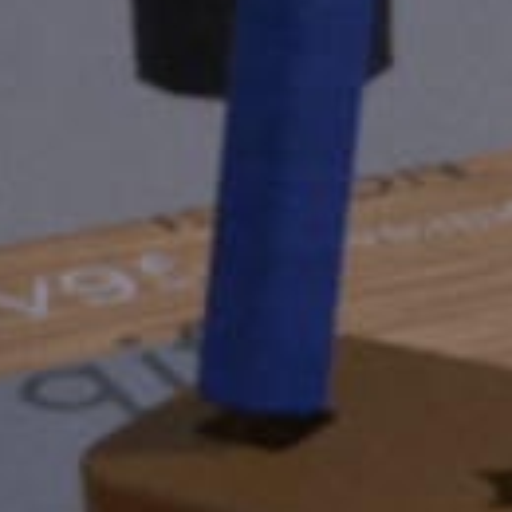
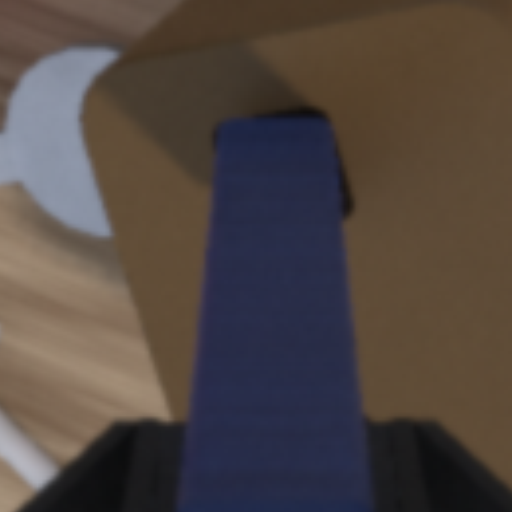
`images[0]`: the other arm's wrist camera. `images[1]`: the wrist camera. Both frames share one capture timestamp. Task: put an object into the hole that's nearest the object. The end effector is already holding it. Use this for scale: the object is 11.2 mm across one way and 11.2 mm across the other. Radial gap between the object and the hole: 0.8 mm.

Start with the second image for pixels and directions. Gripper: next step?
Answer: Swing the object's back end 16° left and 5° toward the bottom of the picture, pivoting on its tip. Turn it 15° counterclockwise, as seen from its back end. Shift the object 0.8 mm toward the bottom of the picture. Then slide it straight in.
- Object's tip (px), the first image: (259, 406)
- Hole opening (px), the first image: (266, 422)
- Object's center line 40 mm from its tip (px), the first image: (300, 43)
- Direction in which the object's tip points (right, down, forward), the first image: [-0.12, 0.97, 0.19]
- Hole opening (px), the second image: (282, 171)
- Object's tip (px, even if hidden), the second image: (275, 170)
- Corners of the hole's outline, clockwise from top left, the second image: (206, 123), (325, 102), (359, 219), (240, 237)
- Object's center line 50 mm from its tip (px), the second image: (275, 376)
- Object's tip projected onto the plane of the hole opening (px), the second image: (280, 164)
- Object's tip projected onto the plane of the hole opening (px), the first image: (260, 421)
